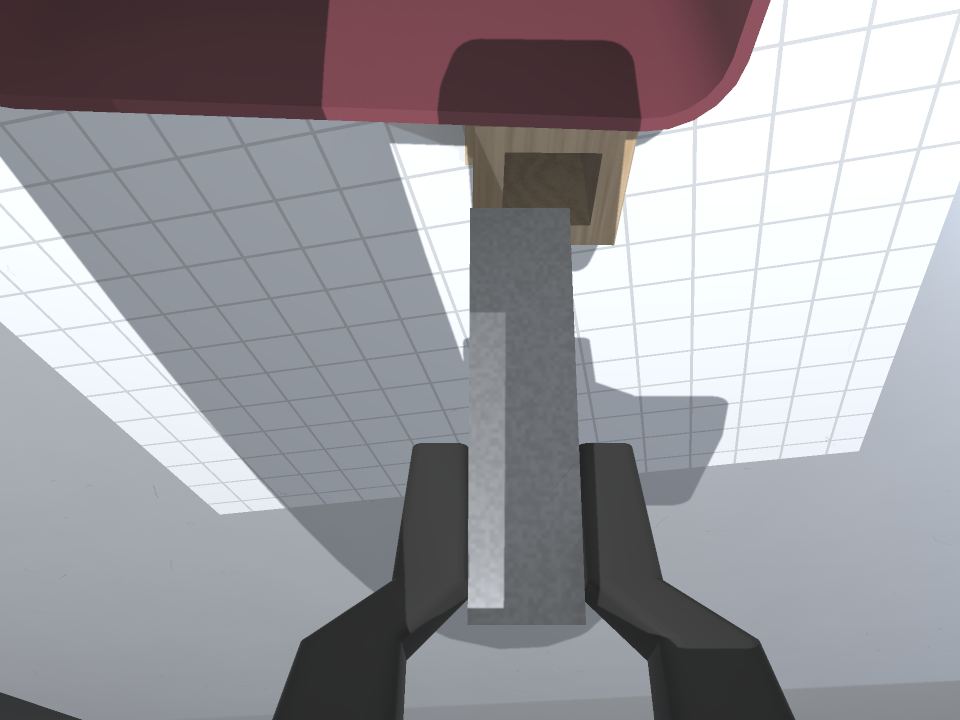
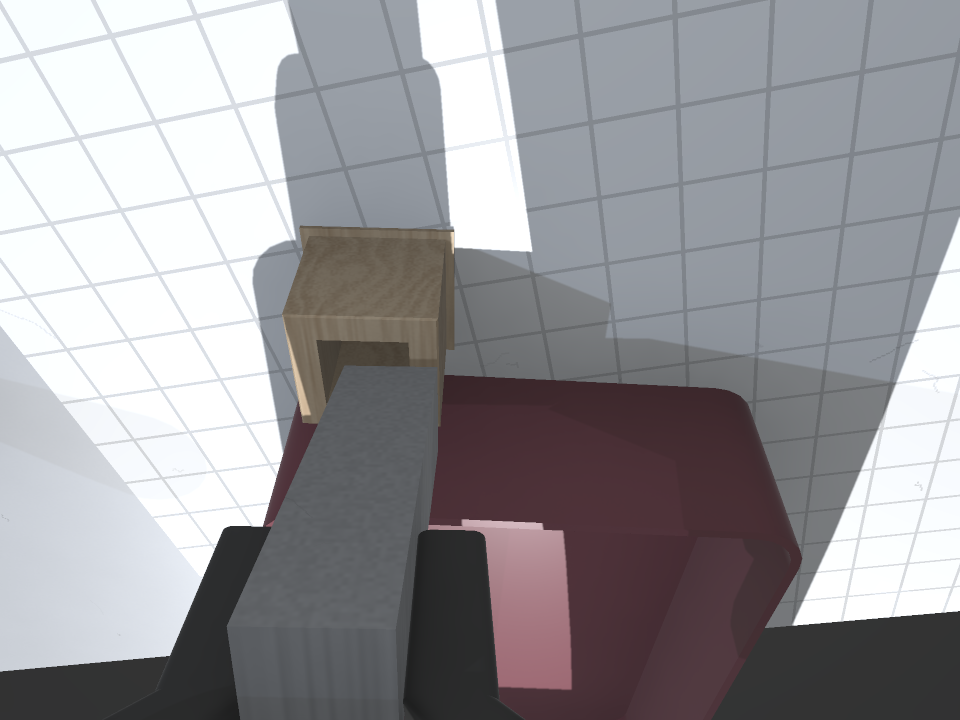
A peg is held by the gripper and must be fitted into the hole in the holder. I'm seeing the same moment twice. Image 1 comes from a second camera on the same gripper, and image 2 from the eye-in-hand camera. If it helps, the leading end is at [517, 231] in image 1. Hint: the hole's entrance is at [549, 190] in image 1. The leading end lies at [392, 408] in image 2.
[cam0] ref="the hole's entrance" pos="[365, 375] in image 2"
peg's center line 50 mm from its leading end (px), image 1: [521, 485]
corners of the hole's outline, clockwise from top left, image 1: [504, 152], [602, 153], [590, 225], [501, 224]
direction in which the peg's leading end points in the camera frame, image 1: [0.00, -0.95, 0.31]
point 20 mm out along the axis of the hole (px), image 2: [352, 444]
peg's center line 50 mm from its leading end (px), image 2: [350, 564]
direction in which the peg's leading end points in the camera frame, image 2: [0.01, -0.38, 0.92]
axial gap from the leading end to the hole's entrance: 10.8 mm
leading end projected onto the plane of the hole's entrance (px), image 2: [397, 372]
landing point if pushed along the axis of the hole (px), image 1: [515, 194]
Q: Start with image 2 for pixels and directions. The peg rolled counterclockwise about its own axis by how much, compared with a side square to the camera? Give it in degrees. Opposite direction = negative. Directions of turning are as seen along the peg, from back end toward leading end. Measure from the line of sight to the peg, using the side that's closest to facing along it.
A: +15
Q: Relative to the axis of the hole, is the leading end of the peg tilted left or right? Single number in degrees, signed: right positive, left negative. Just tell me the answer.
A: +4
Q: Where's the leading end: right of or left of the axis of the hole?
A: right
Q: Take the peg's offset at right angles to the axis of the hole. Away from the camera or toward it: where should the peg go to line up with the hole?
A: Away from it
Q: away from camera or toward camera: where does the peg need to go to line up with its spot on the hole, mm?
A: away from camera, 2.3 mm
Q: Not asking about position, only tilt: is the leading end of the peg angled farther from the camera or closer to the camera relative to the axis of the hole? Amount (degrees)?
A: farther, 18°
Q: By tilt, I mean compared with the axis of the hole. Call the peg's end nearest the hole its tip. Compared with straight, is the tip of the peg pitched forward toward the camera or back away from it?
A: The tip is pitched back away from the camera.
